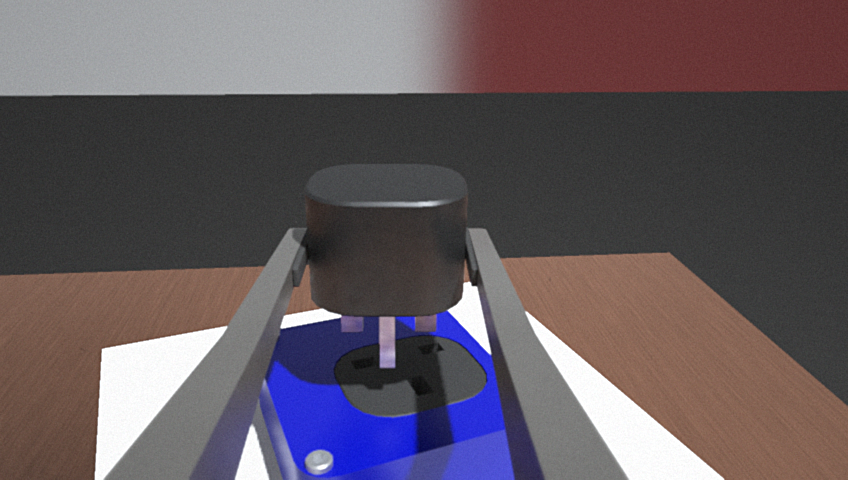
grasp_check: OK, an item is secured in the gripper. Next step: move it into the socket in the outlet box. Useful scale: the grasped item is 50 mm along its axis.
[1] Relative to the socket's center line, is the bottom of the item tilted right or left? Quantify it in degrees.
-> 0 deg
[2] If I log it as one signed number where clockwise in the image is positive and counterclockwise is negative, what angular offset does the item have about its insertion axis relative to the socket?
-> 22°
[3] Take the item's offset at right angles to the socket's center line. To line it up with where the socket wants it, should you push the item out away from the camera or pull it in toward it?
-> Push out
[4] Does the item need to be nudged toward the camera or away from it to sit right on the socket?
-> Away from it
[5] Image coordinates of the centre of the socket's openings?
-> [409, 371]
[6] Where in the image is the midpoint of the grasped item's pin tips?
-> [388, 346]
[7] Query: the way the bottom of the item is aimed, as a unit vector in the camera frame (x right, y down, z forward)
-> [-0.01, 0.93, 0.38]
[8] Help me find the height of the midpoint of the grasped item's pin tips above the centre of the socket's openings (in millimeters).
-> 10.0
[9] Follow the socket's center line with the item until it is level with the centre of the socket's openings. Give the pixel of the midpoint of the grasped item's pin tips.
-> [388, 375]
